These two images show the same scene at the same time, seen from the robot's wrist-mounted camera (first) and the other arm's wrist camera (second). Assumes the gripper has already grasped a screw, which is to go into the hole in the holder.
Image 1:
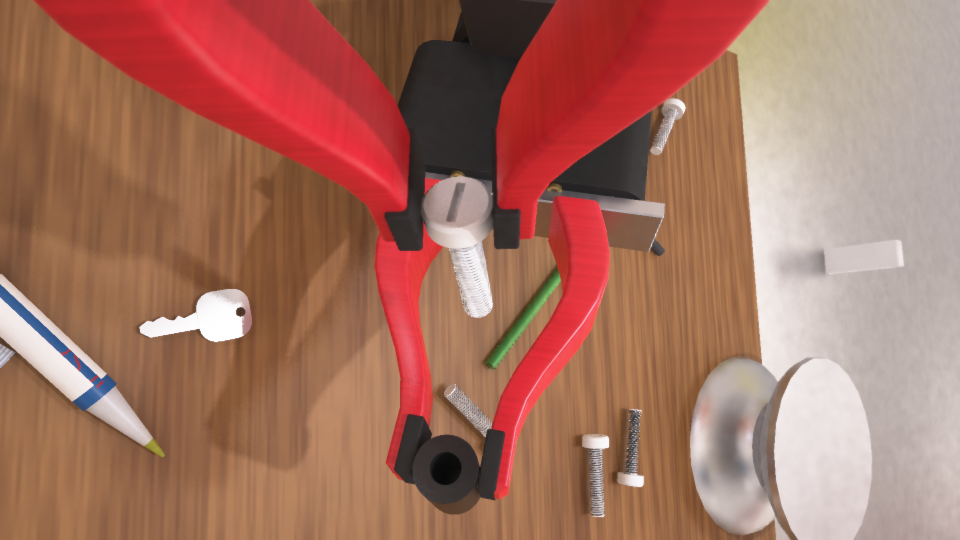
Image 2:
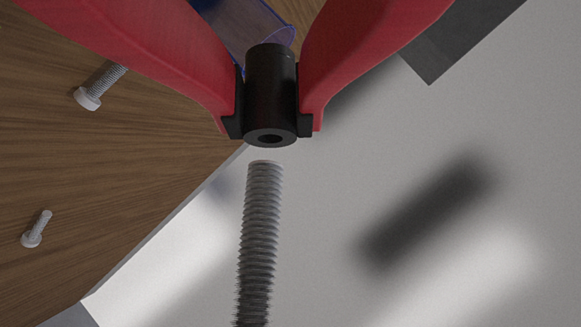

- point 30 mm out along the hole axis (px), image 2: (270, 228)
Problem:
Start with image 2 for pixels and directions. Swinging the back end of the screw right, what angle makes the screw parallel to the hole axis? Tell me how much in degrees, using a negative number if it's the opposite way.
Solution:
+5
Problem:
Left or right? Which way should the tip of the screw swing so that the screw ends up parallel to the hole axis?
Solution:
left
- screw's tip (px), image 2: (266, 166)
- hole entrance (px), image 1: (445, 468)
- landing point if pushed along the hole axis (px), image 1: (481, 334)
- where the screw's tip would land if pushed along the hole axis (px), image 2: (266, 76)
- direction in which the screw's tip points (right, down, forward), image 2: [0.06, -0.93, 0.37]
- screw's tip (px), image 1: (478, 305)
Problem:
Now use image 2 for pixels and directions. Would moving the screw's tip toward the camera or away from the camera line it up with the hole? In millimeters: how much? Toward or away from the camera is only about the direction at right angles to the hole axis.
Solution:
away, 39.9 mm
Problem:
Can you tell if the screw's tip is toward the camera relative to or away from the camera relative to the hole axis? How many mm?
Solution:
toward, 39.9 mm
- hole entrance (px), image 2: (270, 139)
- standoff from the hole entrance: 21.8 mm
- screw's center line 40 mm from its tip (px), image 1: (458, 214)
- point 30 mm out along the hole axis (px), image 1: (433, 447)
